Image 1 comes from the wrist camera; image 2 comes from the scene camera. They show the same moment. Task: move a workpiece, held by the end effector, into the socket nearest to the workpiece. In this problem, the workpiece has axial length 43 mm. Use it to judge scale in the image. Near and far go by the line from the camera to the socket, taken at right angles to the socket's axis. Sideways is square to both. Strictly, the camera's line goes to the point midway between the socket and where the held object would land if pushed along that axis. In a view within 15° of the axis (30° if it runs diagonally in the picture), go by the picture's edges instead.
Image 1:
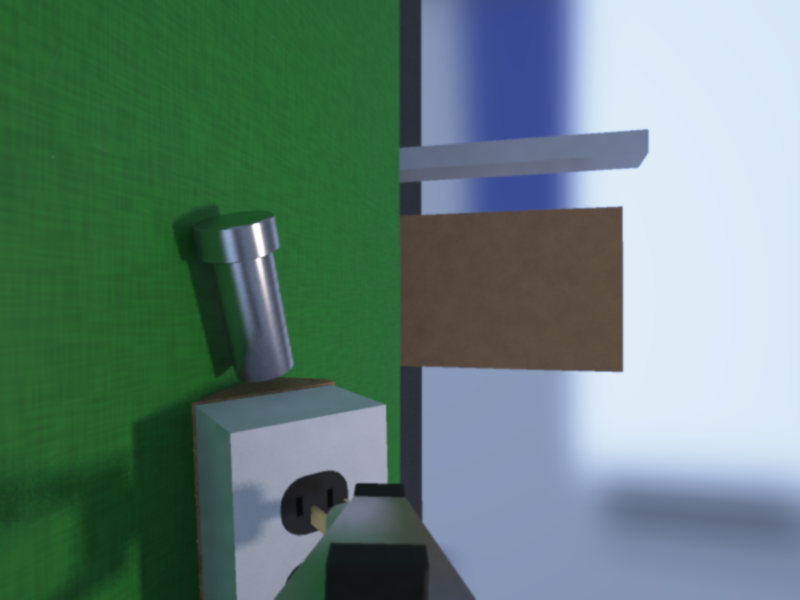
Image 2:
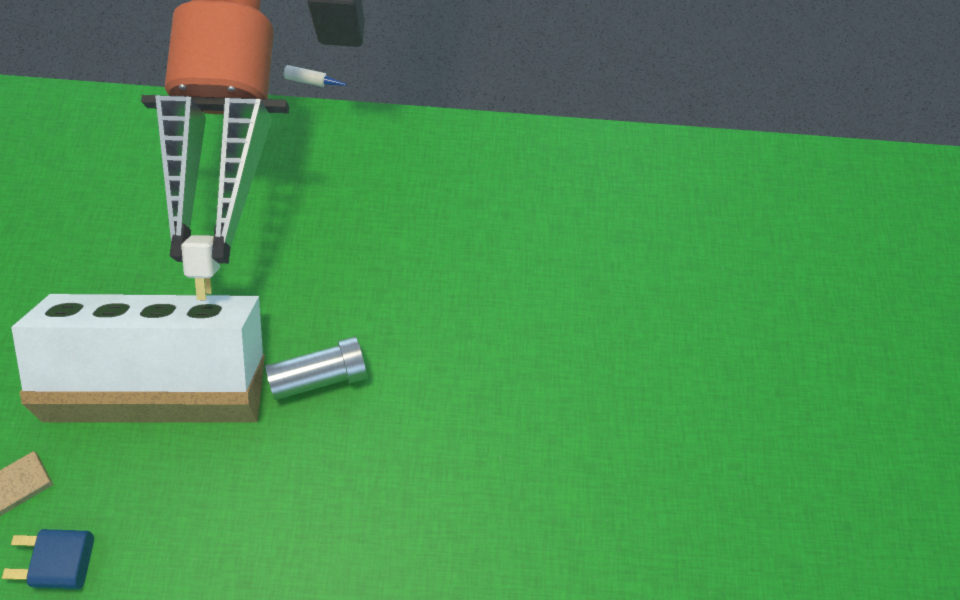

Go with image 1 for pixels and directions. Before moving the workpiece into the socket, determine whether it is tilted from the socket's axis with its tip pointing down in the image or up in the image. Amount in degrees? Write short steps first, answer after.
Tip at (328, 510)
10 mm back along its center line: (341, 520)
If it were straight, that would be at (341, 520)
The difference has a component of 0.1 px up in the image
At about 3.06 px/mm, that's 0.1 / 3.06 = 0.0 mm
Its rear end leans asin(0.0 / 10) = 0° that way
Answer: 0°

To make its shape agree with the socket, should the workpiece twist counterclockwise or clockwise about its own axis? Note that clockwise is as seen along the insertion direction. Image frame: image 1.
counterclockwise
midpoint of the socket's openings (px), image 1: (315, 502)
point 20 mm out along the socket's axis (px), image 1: (340, 522)
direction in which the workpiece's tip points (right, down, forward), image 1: [-0.56, -0.04, 0.83]
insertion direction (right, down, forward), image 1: [-0.56, -0.04, 0.83]
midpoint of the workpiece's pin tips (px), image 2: (204, 296)
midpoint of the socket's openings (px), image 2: (204, 310)
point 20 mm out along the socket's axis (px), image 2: (202, 284)
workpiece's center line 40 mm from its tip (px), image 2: (199, 243)
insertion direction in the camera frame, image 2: [-0.03, 0.93, 0.36]
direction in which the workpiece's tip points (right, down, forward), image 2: [-0.03, 0.93, 0.36]
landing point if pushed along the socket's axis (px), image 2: (205, 311)
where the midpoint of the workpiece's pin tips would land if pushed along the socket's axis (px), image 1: (315, 500)
